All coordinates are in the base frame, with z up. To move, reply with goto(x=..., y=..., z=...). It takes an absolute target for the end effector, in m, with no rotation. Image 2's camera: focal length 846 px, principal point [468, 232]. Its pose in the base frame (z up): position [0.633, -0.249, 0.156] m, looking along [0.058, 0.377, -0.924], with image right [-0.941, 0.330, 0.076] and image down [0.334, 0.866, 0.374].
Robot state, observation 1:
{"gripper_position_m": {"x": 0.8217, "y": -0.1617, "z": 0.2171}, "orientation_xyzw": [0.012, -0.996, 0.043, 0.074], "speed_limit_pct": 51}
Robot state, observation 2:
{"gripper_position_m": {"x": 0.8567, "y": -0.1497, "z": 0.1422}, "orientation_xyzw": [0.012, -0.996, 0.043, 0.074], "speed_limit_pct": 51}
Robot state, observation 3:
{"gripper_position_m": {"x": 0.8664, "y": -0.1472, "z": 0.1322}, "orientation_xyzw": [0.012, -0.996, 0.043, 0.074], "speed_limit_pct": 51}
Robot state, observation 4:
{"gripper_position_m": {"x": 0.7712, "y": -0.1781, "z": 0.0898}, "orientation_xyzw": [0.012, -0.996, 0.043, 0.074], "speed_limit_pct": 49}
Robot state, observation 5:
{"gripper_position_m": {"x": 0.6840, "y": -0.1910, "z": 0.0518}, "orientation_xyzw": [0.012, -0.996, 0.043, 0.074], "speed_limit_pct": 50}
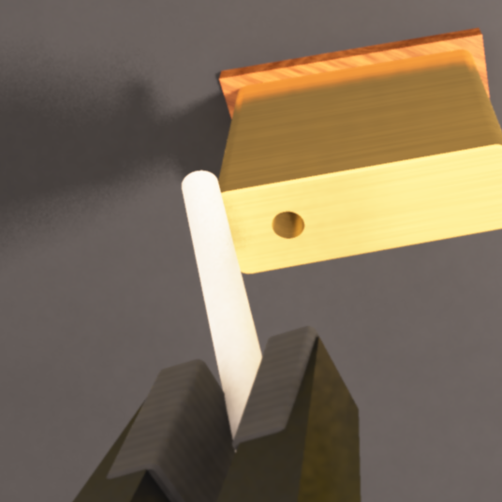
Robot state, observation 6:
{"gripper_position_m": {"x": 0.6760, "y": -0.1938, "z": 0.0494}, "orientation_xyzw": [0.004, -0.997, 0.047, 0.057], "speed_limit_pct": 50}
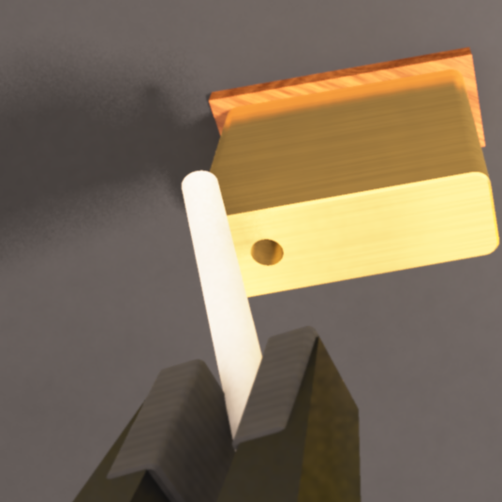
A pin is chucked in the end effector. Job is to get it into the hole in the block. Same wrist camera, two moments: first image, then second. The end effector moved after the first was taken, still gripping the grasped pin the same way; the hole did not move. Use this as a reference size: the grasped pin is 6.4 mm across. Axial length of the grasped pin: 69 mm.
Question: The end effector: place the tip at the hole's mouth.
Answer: goto(x=0.6743, y=-0.1725, z=0.0363)
